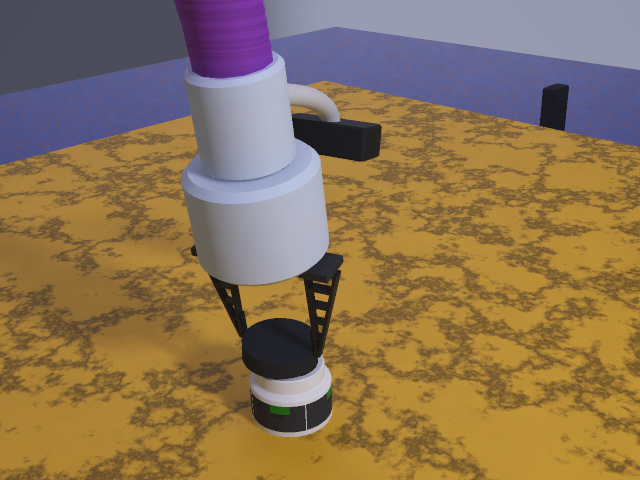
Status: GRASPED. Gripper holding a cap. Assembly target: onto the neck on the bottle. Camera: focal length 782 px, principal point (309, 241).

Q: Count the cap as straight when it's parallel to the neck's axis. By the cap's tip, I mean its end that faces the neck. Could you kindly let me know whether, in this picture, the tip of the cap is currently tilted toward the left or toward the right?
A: The tip is tilted toward the left.
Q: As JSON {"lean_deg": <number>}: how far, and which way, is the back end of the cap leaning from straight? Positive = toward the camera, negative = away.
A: {"lean_deg": 4}
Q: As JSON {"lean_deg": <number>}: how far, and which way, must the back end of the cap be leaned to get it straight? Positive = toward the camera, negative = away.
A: {"lean_deg": -4}
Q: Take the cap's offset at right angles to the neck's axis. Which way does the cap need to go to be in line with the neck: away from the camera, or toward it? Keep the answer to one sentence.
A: It needs to go toward the camera.
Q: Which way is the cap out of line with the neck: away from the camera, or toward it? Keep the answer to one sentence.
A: It is out of line away from the camera.
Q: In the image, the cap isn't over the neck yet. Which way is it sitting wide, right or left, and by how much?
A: Left, 6.1 mm
